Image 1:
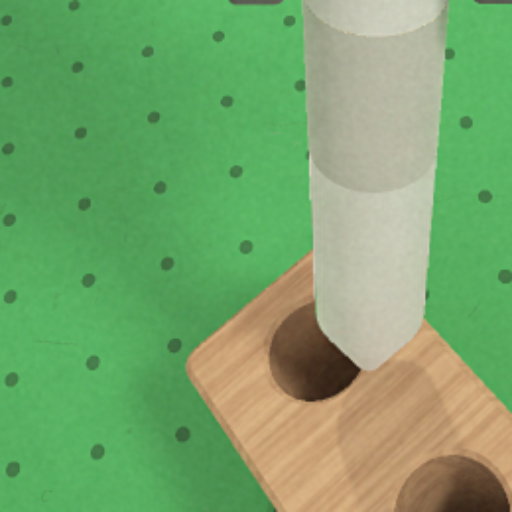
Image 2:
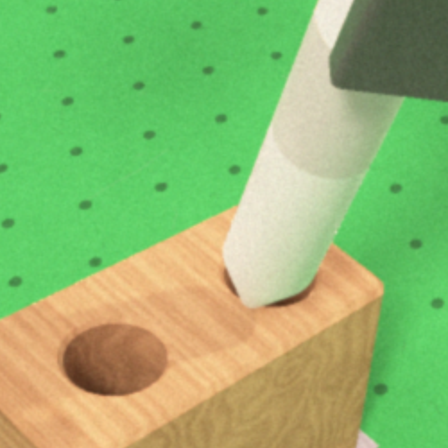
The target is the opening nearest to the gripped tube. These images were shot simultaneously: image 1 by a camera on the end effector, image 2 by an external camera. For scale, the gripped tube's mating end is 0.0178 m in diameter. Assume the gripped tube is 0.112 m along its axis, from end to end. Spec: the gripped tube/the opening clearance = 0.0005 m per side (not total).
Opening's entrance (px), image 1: (316, 347)
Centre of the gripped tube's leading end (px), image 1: (368, 359)
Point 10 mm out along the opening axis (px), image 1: (298, 324)
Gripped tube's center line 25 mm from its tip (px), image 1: (370, 273)
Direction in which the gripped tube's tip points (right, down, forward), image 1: [0.01, 0.76, 0.65]
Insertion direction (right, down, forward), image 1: [0.30, 0.63, 0.71]
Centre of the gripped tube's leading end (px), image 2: (252, 298)
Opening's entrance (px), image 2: (270, 272)
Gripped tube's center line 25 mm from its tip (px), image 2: (282, 231)
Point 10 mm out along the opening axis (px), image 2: (274, 235)
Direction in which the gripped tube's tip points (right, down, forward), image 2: [-0.38, 0.54, 0.76]
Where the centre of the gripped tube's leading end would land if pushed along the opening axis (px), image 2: (251, 308)
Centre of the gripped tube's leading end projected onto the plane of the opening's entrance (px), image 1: (372, 365)
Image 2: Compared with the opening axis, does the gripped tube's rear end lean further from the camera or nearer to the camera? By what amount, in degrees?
16° nearer
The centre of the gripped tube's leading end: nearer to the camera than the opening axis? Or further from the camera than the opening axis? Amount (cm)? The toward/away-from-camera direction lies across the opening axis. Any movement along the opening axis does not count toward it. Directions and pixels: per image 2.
1.10 cm nearer
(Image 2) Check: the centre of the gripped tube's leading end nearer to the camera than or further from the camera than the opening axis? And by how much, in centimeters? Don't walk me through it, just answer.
1.10 cm nearer
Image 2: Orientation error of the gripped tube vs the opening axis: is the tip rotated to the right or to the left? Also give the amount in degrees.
10° left
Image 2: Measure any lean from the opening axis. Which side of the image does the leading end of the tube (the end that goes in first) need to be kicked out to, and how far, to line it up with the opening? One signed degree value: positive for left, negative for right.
-10°
